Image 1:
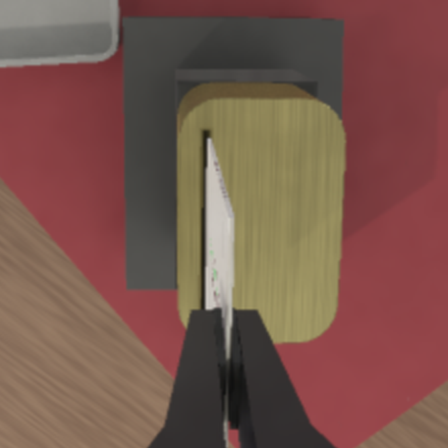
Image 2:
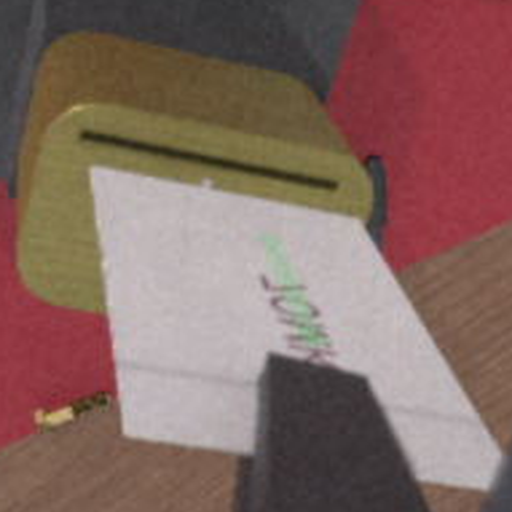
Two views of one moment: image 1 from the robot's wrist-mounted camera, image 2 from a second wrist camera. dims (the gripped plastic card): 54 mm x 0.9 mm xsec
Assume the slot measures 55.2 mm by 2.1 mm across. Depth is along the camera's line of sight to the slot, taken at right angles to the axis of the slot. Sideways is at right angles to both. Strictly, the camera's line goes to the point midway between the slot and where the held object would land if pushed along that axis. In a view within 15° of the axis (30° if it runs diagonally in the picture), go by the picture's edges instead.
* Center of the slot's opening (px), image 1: x=205, y=227
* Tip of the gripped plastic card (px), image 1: x=208, y=240
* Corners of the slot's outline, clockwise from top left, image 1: x=202, y=131, x=210, y=131, x=208, y=319, x=200, y=319
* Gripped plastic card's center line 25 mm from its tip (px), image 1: x=212, y=267
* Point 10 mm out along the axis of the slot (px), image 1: x=207, y=236
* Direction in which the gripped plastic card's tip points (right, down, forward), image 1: [0.05, -0.24, 0.97]
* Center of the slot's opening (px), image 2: x=213, y=163
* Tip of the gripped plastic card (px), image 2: x=227, y=194
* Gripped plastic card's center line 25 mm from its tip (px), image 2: x=249, y=251
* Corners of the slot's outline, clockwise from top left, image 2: x=83, y=131, x=339, y=183, x=335, y=193, x=81, y=141
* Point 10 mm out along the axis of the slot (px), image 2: x=220, y=182
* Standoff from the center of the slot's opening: 16 mm
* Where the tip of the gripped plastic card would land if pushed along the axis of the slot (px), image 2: x=215, y=163
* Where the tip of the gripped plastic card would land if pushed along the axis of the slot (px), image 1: x=205, y=225
